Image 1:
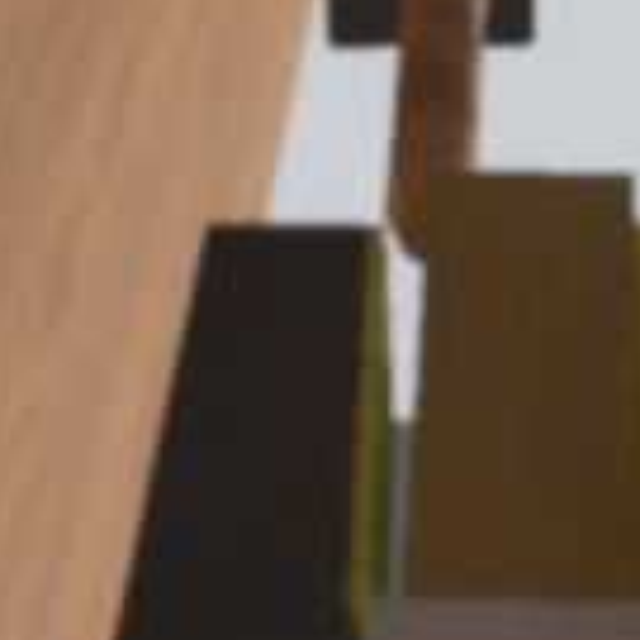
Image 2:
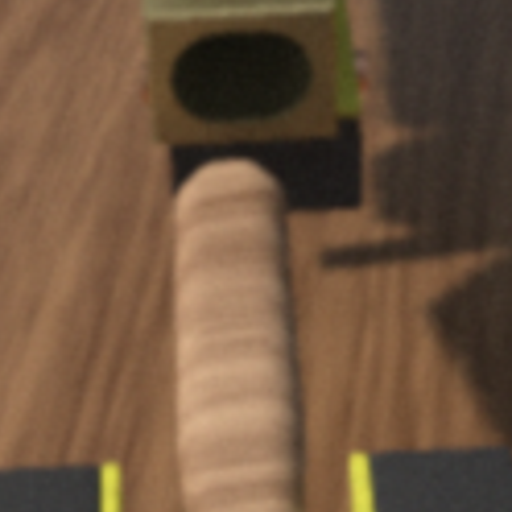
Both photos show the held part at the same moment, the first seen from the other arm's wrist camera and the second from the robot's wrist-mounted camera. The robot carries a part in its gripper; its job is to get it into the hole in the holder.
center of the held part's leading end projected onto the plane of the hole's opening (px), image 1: (424, 286)
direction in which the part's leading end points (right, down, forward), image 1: [-0.04, 0.58, -0.81]
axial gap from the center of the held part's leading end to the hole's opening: 5.2 mm
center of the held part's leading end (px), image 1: (427, 232)
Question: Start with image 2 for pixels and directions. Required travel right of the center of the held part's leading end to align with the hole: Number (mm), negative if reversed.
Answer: +1.5
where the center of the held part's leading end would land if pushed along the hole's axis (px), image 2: (227, 149)
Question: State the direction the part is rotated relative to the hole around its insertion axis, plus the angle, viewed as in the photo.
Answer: counterclockwise, 6°
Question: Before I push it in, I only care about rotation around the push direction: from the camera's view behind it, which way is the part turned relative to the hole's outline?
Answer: Counterclockwise
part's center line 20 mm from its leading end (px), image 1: (439, 48)
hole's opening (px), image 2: (241, 77)
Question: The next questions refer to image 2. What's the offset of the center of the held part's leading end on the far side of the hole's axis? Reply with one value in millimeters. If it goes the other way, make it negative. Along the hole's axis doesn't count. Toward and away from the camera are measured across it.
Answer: +6.6
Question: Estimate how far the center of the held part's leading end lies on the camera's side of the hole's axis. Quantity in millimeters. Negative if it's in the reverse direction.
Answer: -6.6
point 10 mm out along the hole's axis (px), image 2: (245, 137)
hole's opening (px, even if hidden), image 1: (532, 268)
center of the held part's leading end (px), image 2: (228, 180)
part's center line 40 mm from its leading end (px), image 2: (244, 473)
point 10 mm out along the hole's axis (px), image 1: (533, 167)
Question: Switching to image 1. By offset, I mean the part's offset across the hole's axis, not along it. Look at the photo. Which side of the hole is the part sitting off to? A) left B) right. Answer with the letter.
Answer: A
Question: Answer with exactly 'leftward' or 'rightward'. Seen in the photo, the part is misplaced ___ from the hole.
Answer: leftward
